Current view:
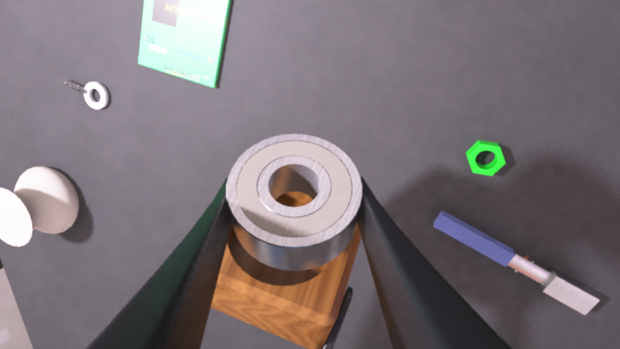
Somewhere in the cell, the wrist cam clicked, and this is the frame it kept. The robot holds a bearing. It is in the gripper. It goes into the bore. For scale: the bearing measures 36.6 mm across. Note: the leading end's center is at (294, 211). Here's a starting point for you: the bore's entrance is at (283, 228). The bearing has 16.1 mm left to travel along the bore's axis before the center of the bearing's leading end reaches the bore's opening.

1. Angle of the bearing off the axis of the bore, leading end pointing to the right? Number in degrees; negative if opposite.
3
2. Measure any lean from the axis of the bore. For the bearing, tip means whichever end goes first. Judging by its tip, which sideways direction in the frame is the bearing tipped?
Right
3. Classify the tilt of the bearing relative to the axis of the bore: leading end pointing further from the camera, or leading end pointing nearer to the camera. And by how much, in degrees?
nearer, 3°
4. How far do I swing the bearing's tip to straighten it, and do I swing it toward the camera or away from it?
3°, away from the camera
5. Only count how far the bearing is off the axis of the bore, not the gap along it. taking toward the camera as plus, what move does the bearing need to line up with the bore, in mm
-1.8 mm
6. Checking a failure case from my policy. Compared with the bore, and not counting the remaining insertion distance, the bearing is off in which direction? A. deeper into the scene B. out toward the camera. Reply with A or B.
B
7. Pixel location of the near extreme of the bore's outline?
(280, 284)
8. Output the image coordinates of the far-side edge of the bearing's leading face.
(297, 162)
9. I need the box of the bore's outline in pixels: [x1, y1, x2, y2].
[227, 180, 340, 285]
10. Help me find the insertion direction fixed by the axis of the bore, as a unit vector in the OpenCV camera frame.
[-0.01, 0.57, 0.82]
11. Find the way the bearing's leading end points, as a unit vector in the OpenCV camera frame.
[0.03, 0.61, 0.79]
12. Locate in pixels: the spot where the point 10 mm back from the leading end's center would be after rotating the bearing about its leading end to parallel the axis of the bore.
(295, 194)
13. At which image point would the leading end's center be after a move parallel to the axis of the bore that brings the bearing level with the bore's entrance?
(292, 234)
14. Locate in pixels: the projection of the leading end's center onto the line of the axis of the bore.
(284, 205)
